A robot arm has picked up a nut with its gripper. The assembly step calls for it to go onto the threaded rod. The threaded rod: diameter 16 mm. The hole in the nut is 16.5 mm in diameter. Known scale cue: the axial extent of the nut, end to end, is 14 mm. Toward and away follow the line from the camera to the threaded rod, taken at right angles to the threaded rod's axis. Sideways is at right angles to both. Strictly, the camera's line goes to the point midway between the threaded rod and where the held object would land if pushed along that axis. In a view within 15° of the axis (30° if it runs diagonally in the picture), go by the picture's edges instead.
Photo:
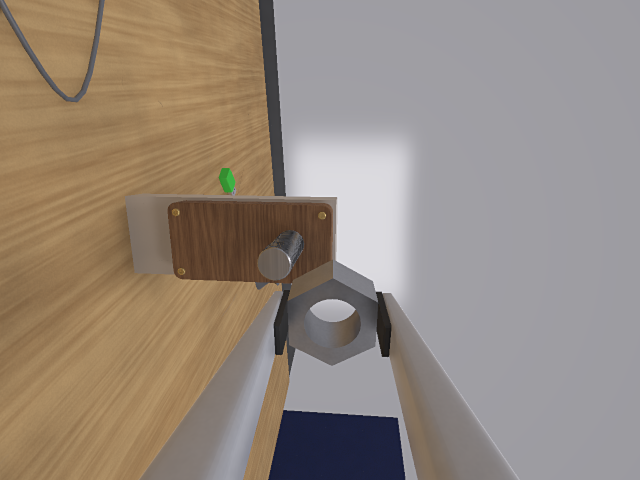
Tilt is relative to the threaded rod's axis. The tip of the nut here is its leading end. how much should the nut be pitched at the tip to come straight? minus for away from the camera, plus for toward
-5°
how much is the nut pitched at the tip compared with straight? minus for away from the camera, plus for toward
+5°
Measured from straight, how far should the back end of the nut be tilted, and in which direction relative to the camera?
5°, toward the camera
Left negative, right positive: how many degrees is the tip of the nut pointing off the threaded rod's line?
-6°
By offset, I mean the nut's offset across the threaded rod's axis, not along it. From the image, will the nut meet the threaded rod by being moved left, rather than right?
Yes
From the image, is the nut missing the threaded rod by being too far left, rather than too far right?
No
